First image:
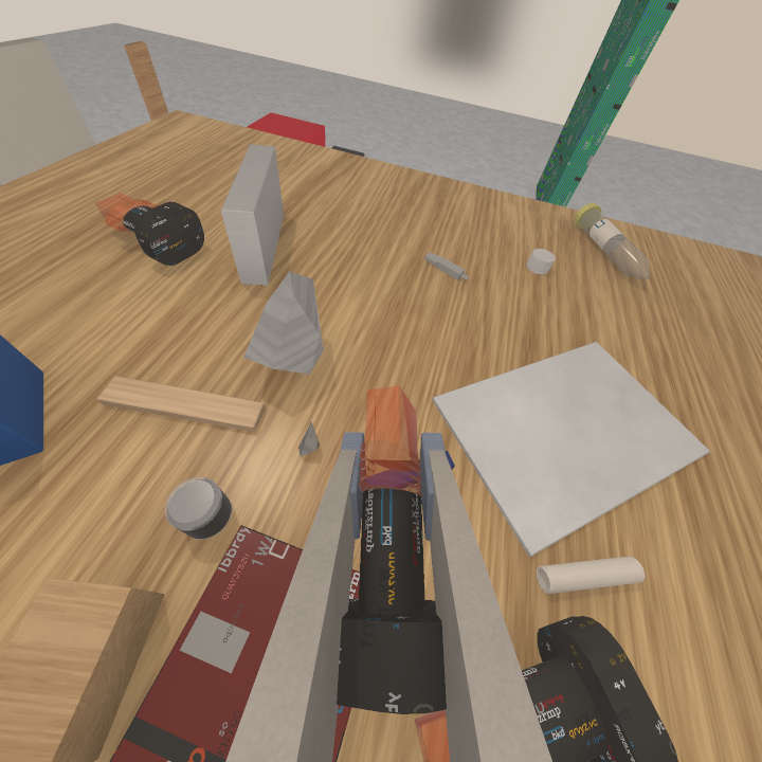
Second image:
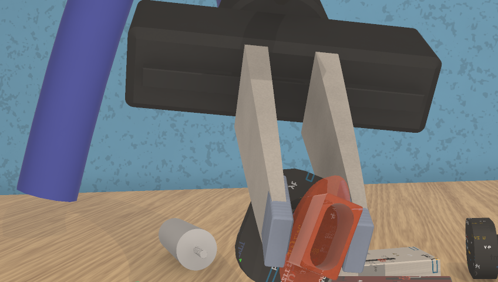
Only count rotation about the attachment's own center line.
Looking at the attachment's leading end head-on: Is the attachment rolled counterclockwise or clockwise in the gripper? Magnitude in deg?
Clockwise, 17°
